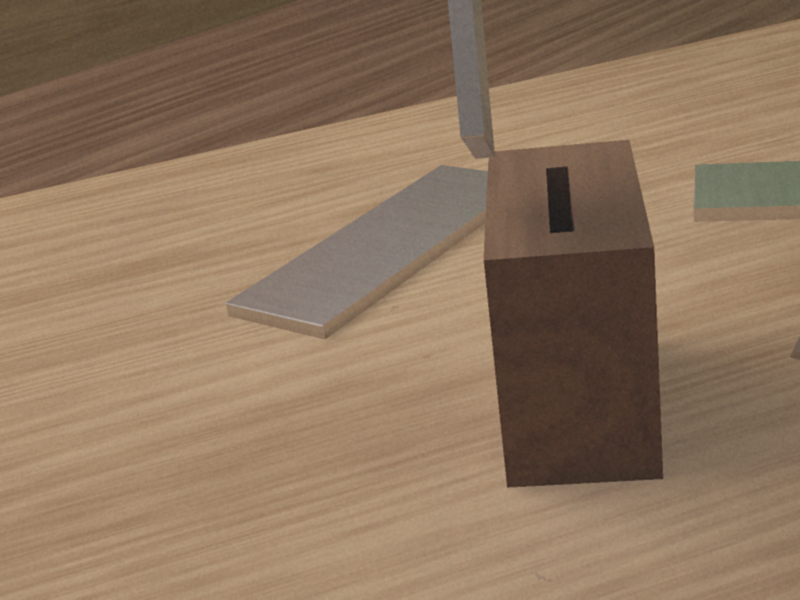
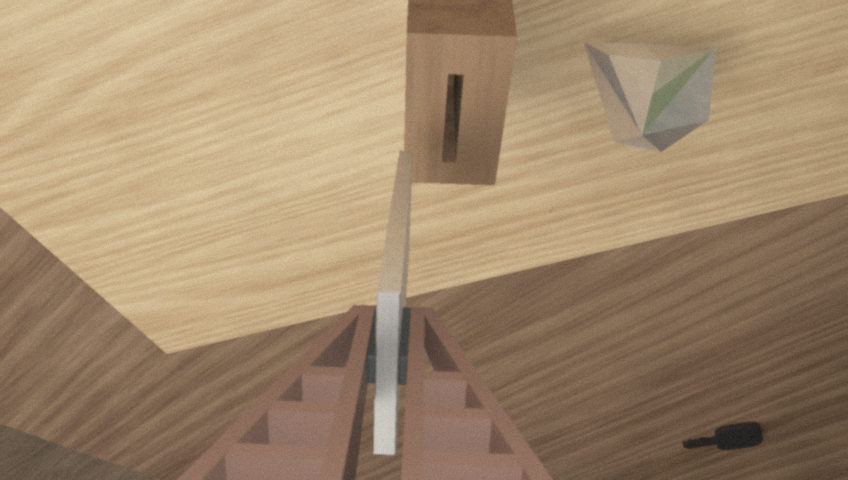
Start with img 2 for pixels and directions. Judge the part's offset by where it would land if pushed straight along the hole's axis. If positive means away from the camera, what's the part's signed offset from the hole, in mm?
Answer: +16.2 mm

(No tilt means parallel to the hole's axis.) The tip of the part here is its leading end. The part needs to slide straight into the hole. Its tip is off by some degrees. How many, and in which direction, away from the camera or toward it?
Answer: 27 degrees, away from the camera.

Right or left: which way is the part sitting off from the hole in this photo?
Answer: left
